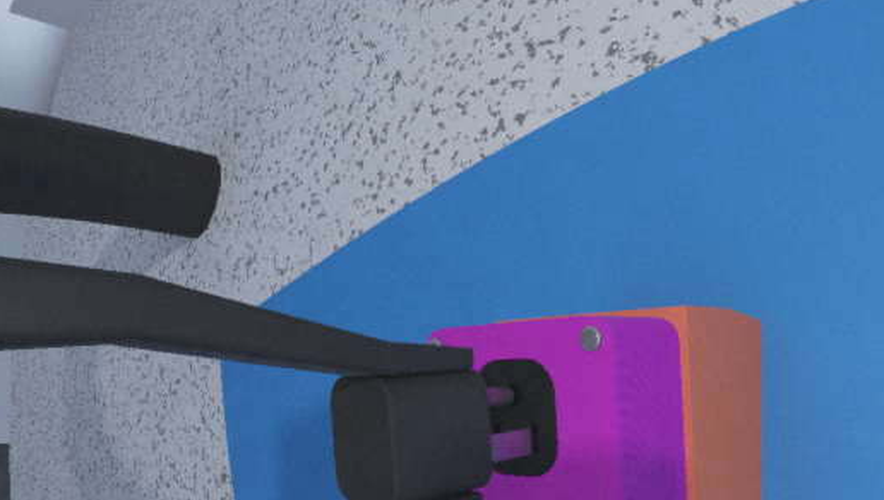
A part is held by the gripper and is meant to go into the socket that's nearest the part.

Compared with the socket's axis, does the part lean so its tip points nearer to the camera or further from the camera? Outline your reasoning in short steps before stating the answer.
If it were straight, the part would be seen about 41° from end-on
It's seen about 44° from end-on
Its back end leans 44 - 41 = 3° further from the camera, so its tip points nearer to the camera
Answer: Nearer
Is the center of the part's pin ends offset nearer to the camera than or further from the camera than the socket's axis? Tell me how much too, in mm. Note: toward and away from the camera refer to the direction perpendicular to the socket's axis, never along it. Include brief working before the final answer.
Tip at (509, 419), socket at (513, 417)
Gap along the axis ≈ 3.3 mm
Pushed straight in, it lands at (518, 417)
Its miss has a component of 4.2 px nearer to the camera
Scale that way ≈ 2.93 px/mm
Offset = 4.2 / 2.93 = 1.4 mm
Answer: 1.4 mm nearer
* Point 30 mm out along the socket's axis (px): (428, 432)
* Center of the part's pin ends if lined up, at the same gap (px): (505, 419)
